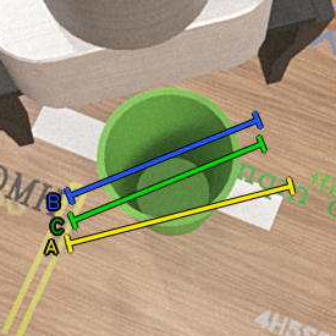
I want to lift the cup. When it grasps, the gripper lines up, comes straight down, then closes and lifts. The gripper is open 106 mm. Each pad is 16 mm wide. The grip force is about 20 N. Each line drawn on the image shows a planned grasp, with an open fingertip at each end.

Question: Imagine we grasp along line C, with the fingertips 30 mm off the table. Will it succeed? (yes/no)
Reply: yes
